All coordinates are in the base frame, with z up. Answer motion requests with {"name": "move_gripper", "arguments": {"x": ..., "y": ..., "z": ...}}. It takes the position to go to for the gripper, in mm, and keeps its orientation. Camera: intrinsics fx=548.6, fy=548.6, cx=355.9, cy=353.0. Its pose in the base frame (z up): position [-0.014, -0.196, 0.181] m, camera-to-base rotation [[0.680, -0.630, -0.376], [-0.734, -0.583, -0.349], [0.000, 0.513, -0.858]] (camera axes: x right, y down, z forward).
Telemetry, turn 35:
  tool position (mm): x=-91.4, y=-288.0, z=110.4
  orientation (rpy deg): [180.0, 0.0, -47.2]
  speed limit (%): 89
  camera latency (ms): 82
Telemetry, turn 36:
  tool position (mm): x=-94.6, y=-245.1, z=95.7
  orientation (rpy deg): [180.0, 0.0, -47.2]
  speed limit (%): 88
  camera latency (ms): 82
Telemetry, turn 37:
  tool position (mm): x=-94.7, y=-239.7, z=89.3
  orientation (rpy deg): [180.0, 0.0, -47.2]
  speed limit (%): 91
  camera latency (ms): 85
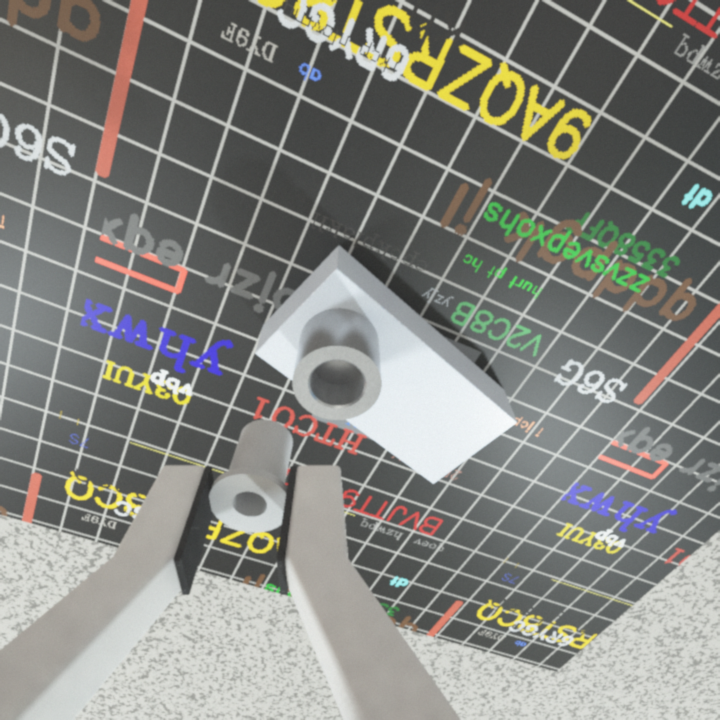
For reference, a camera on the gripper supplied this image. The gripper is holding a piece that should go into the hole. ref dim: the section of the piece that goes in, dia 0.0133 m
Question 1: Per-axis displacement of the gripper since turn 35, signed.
x=-3.3, y=48.3, z=-21.1
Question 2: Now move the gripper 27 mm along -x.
{"name": "move_gripper", "arguments": {"x": -121.7, "y": -239.7, "z": 89.3}}
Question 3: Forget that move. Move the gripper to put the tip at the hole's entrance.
{"name": "move_gripper", "arguments": {"x": -84.2, "y": -253.2, "z": 62.0}}
